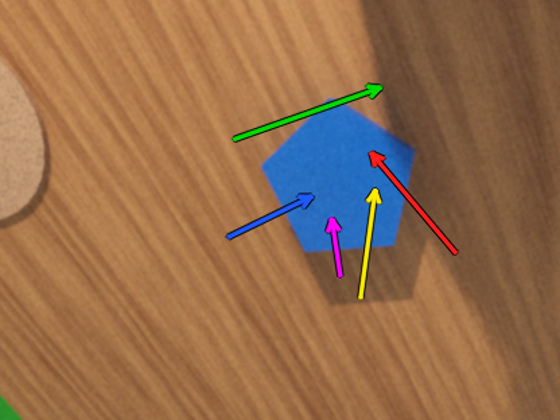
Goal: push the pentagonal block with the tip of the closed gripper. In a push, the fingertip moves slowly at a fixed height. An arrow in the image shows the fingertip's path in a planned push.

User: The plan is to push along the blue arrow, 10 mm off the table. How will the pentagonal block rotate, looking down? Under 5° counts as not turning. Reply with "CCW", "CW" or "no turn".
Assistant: no turn
